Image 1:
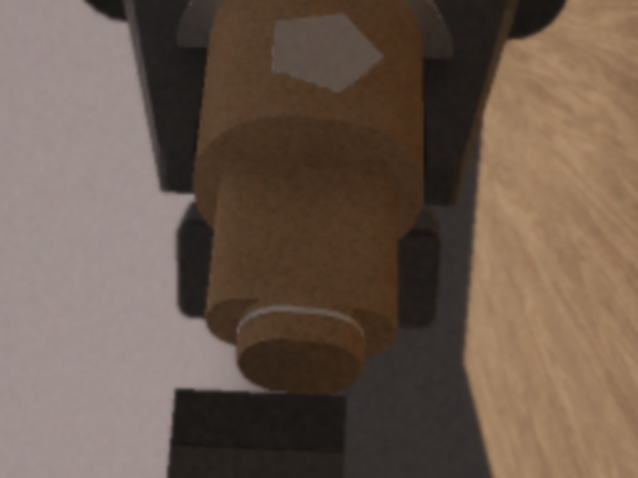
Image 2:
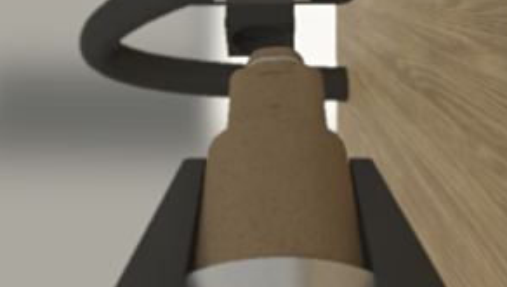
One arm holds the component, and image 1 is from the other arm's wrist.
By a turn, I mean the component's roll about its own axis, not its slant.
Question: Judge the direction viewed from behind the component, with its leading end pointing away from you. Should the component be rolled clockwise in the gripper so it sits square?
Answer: yes
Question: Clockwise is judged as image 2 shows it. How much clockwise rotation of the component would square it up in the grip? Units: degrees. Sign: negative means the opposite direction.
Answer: 4
